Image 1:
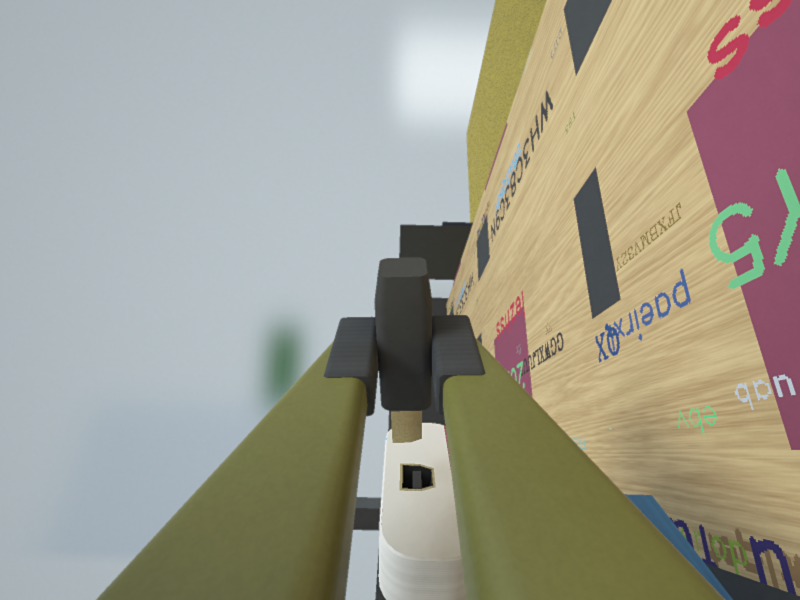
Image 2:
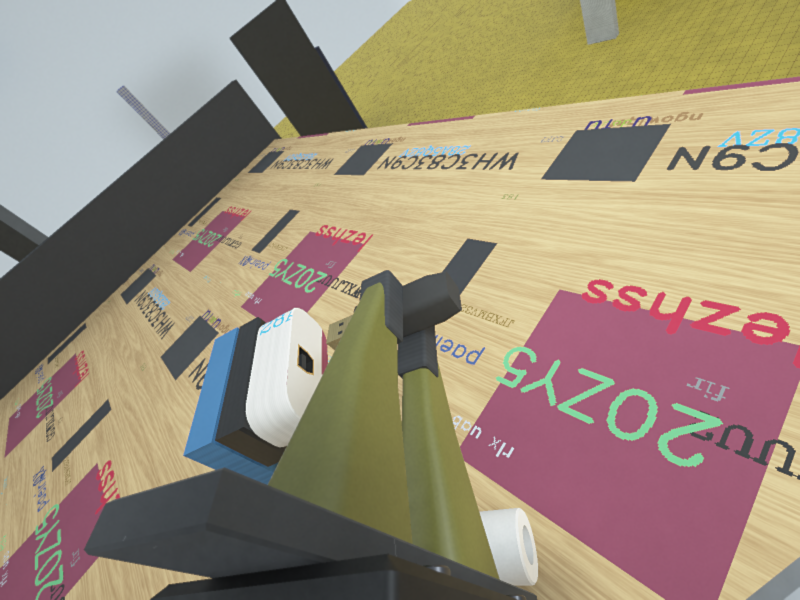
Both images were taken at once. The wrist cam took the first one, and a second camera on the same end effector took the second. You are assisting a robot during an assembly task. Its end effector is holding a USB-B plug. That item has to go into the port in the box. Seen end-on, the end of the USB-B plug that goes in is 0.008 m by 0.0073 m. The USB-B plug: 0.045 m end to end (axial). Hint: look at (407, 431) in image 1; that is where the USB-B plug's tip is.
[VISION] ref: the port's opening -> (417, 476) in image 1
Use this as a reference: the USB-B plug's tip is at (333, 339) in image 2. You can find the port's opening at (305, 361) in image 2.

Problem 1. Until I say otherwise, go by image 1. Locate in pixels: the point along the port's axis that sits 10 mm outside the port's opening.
(418, 445)

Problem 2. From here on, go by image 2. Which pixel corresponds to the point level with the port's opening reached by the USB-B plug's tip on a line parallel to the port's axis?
(300, 356)

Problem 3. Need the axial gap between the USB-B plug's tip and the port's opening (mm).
14.1 mm

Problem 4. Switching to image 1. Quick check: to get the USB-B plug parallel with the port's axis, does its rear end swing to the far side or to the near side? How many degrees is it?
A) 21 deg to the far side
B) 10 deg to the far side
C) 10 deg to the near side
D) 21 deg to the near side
B

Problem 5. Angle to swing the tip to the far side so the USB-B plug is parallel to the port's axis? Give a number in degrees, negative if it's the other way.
-10

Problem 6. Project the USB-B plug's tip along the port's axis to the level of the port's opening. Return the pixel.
(405, 476)

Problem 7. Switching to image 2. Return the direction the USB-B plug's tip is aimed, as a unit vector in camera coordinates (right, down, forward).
[-0.85, 0.36, 0.38]

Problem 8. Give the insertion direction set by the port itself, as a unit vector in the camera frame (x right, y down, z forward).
[-0.87, 0.44, 0.23]

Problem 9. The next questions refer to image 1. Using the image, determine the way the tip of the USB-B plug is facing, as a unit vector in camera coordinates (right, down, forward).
[0.03, 0.89, 0.45]

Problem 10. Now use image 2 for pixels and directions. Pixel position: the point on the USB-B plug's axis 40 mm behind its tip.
(438, 297)

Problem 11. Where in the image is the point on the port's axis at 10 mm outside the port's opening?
(329, 349)

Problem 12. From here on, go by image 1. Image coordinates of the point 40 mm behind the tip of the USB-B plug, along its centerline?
(403, 288)
